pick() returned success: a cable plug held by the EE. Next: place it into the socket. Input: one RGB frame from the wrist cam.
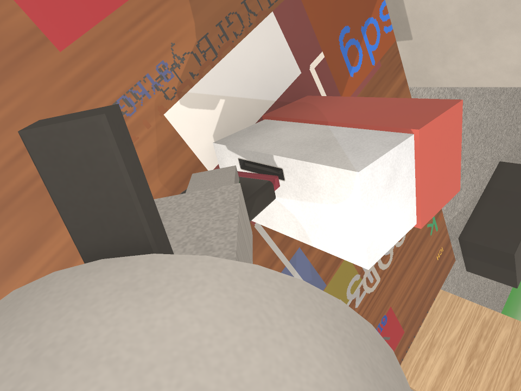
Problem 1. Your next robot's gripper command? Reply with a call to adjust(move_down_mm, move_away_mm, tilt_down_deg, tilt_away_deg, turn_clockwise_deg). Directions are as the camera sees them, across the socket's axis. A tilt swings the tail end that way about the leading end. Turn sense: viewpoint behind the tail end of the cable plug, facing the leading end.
adjust(-1.5, -0.8, -6, 11, -1)

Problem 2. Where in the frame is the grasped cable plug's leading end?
x=251, y=177

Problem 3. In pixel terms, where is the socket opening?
x=260, y=168

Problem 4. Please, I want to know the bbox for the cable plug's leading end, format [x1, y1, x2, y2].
[225, 169, 280, 186]

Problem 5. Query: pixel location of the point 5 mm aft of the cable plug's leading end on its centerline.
x=244, y=182

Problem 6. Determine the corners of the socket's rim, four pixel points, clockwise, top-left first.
x=238, y=158, x=282, y=168, x=284, y=180, x=240, y=168

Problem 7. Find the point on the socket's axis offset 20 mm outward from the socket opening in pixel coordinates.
x=223, y=188

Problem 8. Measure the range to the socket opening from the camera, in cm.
15.7 cm

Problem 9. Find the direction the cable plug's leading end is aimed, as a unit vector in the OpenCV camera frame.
[0.57, -0.47, 0.68]

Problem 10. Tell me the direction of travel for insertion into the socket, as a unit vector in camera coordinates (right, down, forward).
[0.73, -0.42, 0.54]

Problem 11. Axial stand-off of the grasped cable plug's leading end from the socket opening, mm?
5.3 mm

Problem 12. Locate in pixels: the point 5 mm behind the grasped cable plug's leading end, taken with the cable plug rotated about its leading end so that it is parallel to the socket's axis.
x=242, y=182

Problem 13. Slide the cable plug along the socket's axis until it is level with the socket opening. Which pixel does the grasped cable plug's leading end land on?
x=260, y=172

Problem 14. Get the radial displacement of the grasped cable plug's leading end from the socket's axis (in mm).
1.7
